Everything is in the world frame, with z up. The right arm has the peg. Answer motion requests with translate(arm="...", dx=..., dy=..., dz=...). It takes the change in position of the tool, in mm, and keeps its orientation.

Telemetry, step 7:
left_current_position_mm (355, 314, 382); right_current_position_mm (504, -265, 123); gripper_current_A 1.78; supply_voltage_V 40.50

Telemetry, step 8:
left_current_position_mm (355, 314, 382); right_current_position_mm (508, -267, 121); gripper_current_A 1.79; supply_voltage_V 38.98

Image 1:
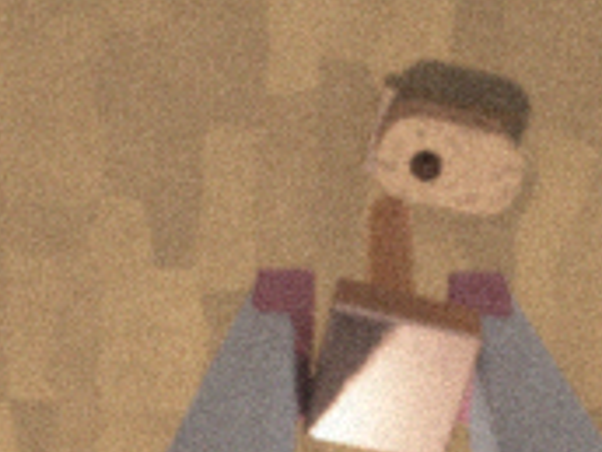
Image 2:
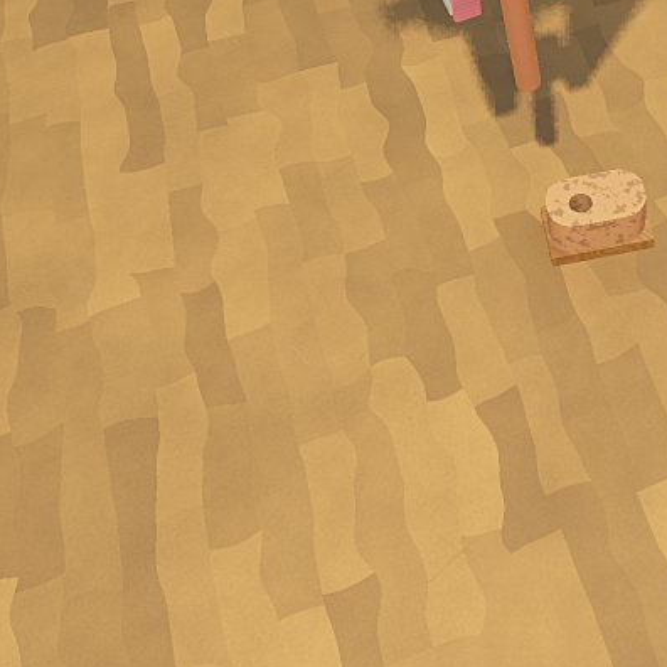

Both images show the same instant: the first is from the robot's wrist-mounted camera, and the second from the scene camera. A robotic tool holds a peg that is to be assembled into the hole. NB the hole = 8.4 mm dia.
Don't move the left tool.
translate(arm="left", dx=0, dy=0, dz=0)
